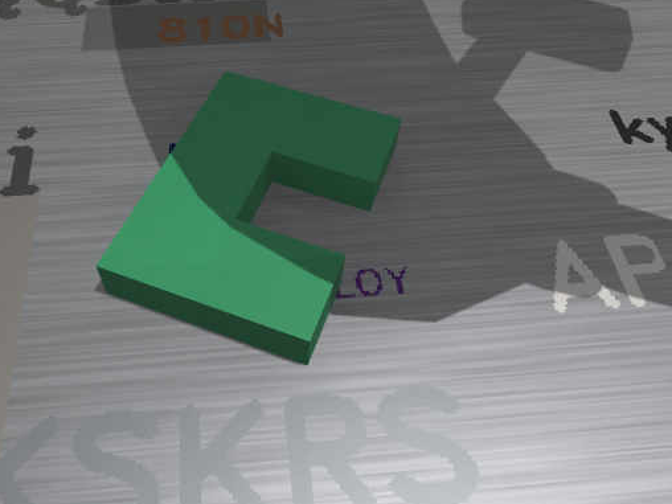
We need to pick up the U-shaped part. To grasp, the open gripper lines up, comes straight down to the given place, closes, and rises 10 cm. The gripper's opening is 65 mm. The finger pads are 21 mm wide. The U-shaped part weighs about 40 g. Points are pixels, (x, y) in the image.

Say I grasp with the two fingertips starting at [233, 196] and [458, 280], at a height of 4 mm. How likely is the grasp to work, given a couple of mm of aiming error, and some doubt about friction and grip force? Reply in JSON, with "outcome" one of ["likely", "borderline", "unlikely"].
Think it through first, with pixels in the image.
Way in: a finger hits the U-shaped part at [212, 202].
Answer: {"outcome": "unlikely"}
